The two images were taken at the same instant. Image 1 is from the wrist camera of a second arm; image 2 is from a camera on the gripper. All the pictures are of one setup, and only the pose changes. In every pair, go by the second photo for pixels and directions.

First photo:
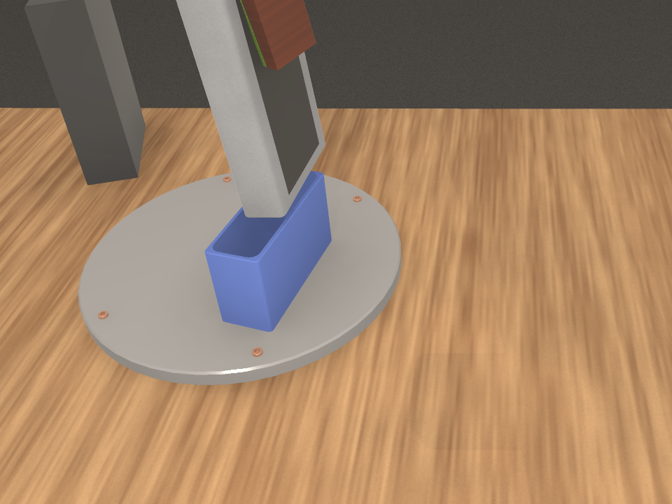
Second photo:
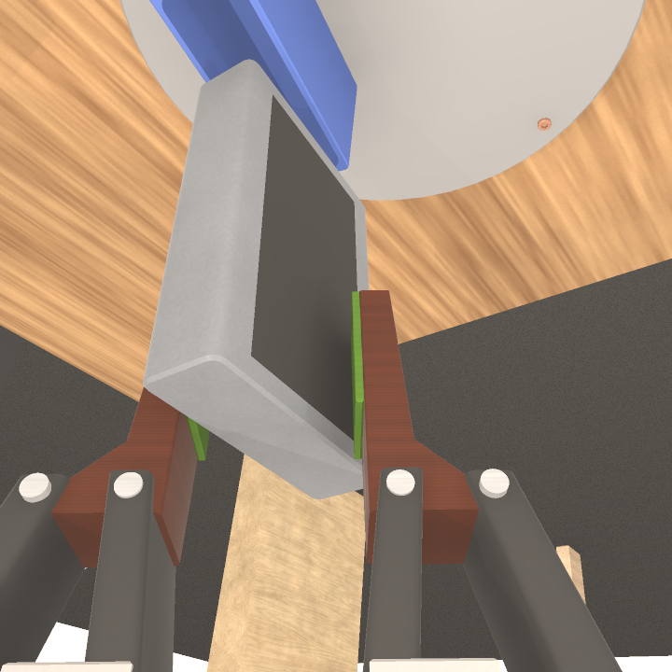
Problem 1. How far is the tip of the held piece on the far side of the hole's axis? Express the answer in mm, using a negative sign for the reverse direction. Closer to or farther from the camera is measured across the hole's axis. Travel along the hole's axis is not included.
15
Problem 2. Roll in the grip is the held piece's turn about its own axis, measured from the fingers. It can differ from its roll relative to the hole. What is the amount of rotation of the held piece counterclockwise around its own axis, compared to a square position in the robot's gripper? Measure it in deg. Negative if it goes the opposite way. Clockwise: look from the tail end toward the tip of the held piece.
30
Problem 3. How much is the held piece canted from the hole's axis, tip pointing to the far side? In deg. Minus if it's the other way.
4
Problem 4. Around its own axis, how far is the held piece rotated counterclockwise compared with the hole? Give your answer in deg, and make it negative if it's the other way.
6
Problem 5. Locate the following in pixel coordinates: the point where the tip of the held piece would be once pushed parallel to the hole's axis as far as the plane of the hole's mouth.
(290,147)

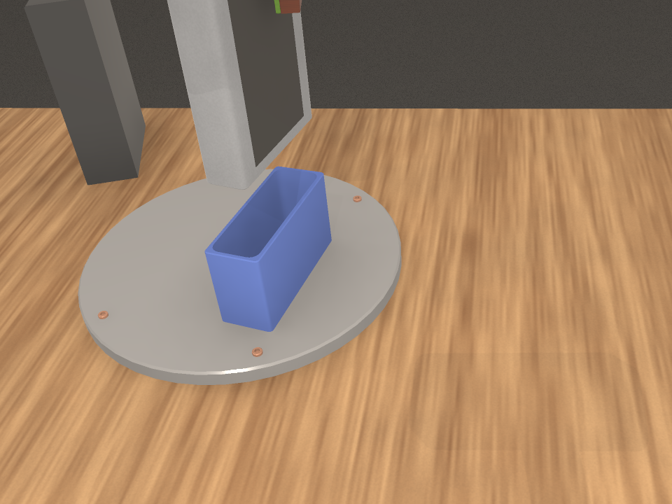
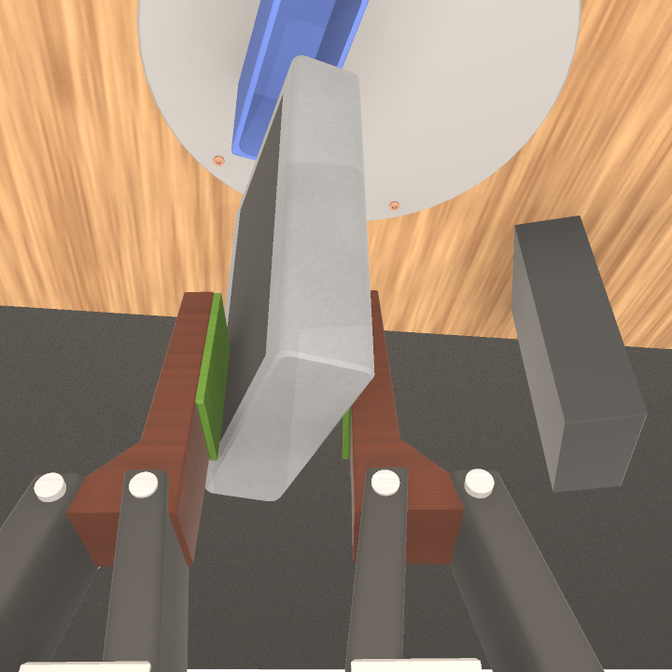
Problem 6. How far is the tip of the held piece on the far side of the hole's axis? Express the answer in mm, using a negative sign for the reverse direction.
7
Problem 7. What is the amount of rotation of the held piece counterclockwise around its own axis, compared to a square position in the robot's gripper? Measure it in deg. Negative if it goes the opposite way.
-21
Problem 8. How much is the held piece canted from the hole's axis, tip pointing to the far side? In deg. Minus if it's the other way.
0
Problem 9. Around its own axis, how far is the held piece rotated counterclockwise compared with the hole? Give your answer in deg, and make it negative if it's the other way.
-2
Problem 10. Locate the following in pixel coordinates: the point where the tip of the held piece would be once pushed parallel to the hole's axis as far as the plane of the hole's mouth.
(293,101)

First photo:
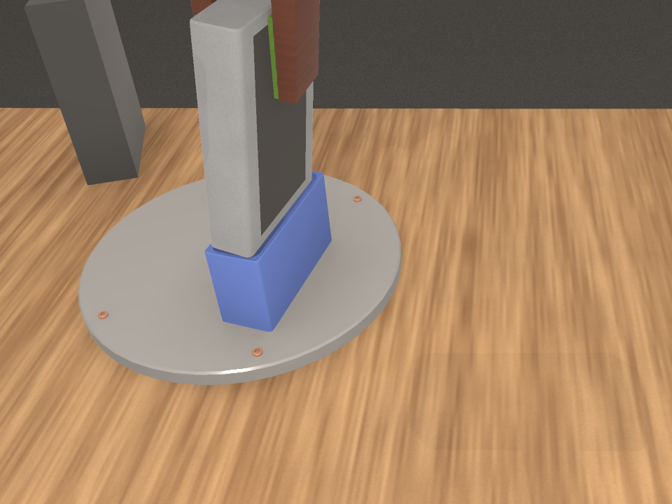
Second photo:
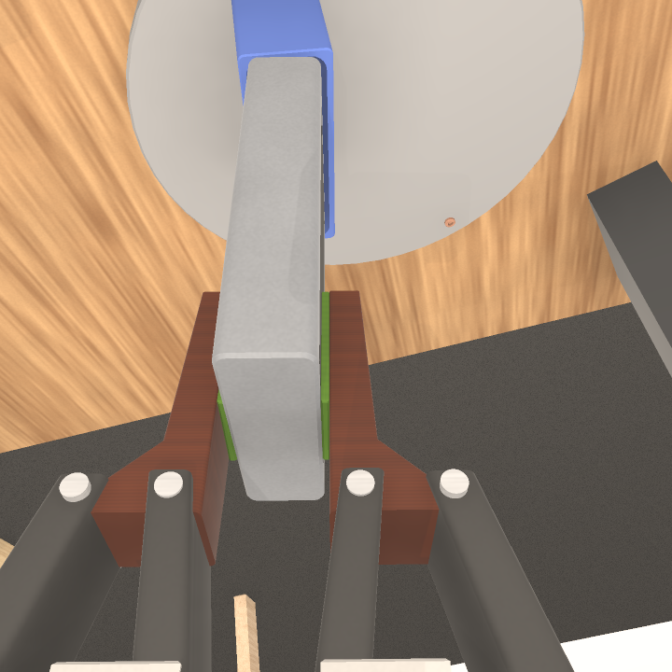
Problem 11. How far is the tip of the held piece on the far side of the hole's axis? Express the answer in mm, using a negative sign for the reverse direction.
-3
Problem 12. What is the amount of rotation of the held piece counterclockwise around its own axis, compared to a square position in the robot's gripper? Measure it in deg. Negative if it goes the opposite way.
0
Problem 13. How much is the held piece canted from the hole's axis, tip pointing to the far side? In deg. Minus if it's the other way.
0
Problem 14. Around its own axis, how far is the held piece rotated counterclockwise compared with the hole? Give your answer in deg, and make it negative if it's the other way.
0
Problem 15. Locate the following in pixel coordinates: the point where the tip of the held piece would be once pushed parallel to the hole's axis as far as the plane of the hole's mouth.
(290,150)

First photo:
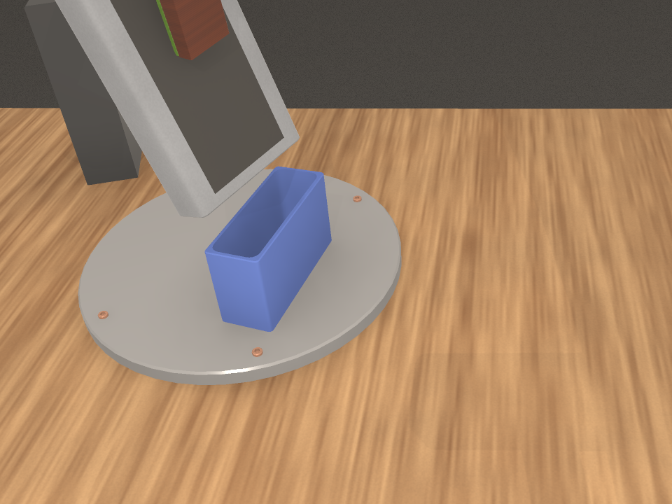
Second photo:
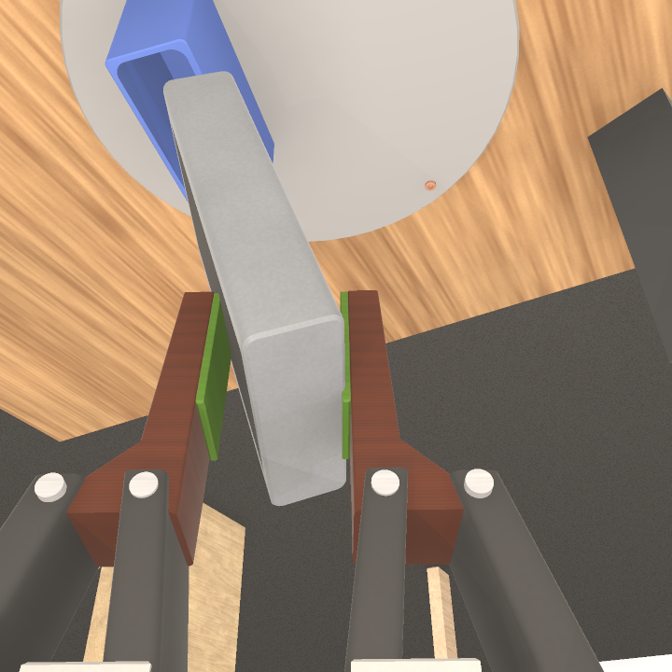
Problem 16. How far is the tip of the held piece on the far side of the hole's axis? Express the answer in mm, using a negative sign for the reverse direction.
-5
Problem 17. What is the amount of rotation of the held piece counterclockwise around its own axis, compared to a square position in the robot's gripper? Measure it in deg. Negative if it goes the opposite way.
1
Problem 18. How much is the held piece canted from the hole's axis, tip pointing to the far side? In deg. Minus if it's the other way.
10
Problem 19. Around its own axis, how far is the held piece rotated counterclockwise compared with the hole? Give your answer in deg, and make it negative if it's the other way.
-15
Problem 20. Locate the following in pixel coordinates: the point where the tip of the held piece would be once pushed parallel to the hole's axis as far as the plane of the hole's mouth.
(219,138)

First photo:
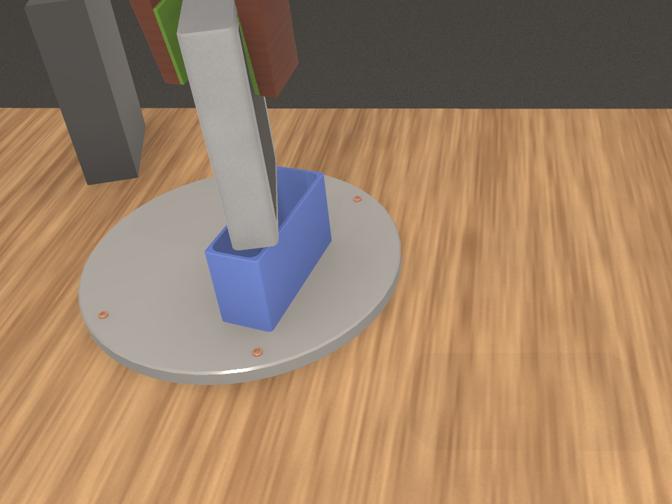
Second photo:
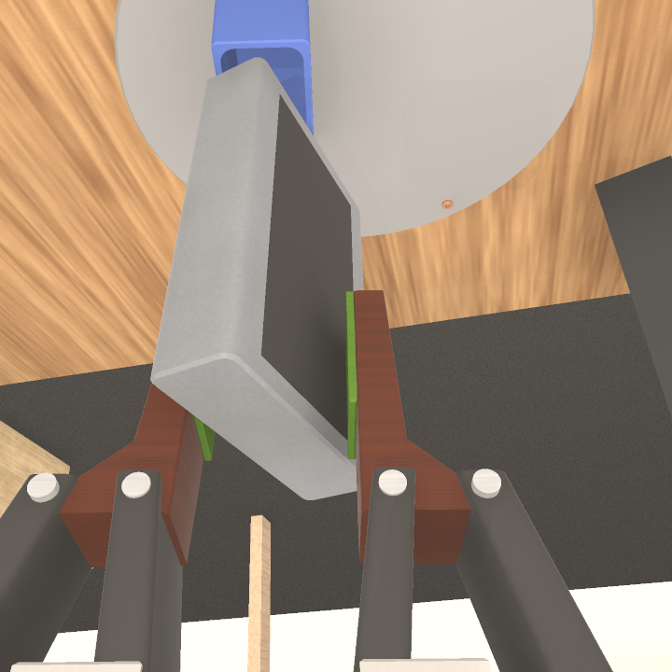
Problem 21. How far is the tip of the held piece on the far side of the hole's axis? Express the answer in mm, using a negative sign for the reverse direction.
0
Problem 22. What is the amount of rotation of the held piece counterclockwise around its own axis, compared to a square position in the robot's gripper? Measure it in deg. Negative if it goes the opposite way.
26
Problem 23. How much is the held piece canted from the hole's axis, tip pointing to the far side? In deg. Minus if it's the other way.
5
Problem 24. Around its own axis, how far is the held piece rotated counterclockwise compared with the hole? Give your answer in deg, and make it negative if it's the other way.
26
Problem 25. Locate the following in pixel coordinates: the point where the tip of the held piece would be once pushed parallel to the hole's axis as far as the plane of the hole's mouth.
(289,146)
